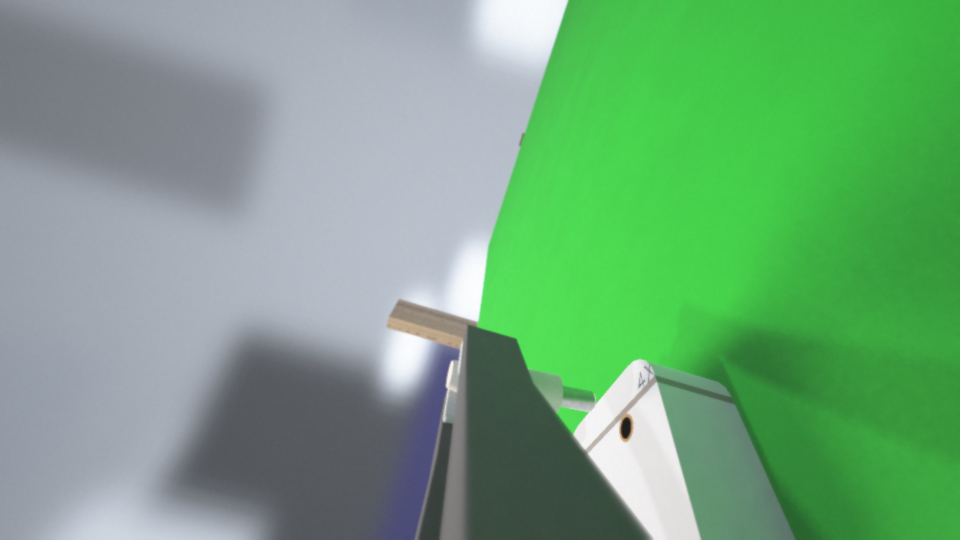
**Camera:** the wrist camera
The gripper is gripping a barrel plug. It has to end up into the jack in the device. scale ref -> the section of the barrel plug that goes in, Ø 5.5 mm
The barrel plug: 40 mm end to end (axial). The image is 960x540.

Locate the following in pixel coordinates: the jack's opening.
(626, 427)
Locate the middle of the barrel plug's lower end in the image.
(592, 401)
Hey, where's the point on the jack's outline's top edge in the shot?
(627, 416)
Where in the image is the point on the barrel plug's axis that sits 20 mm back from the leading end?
(523, 388)
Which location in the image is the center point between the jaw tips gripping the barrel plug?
(479, 369)
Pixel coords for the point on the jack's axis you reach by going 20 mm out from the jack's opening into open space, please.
(555, 407)
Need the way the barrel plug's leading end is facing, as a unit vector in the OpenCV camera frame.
[0.96, 0.23, 0.14]
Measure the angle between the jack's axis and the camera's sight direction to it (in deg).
61.9
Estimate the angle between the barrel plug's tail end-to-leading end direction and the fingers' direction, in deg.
84.6
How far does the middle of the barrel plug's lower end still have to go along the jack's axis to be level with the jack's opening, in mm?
10 mm
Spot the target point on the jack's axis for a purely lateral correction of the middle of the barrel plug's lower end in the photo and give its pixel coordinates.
(592, 418)
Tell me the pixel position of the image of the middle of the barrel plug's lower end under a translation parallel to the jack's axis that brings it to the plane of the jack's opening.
(625, 411)
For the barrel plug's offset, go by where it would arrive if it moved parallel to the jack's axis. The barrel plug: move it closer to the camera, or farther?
Closer
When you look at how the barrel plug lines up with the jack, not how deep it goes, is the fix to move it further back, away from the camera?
No
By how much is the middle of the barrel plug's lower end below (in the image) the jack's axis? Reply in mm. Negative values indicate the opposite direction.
-4
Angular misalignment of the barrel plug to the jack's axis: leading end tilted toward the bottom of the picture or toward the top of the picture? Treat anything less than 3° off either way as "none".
Up
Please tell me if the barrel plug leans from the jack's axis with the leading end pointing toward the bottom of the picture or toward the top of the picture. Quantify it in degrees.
4.4° up
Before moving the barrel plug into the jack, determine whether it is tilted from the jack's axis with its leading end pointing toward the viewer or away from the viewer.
Away
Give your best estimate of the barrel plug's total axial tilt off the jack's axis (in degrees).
5.9
